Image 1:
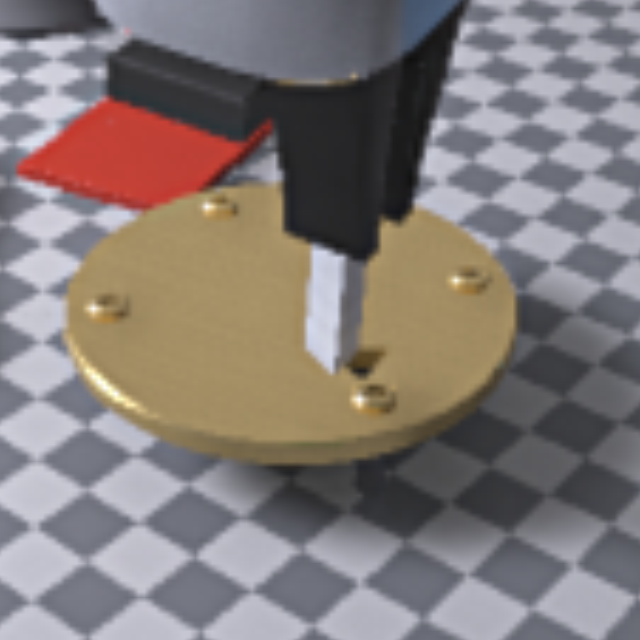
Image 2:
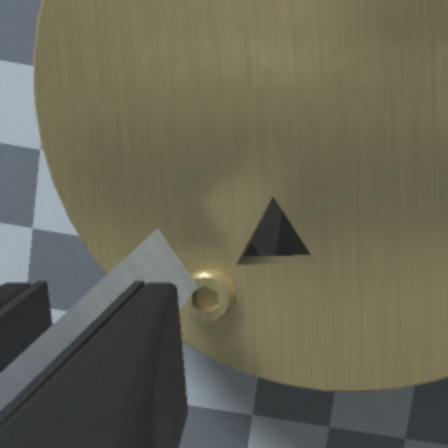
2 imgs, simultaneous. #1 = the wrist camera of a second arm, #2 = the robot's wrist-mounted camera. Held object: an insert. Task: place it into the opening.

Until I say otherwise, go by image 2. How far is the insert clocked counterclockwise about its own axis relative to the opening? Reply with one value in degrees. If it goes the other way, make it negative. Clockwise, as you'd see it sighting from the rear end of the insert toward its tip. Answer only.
0
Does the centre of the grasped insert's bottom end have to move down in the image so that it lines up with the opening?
no
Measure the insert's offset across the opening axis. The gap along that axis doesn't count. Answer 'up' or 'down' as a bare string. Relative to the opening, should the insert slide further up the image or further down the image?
up
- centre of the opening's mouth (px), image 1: (360, 359)
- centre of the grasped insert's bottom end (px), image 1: (332, 357)
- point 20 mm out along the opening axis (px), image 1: (364, 258)
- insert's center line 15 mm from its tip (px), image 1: (339, 276)
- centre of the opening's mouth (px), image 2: (275, 241)
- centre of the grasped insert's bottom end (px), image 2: (160, 267)
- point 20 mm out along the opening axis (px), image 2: (237, 287)
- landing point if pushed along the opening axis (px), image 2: (182, 248)
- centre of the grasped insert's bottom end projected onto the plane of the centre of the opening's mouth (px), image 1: (331, 400)
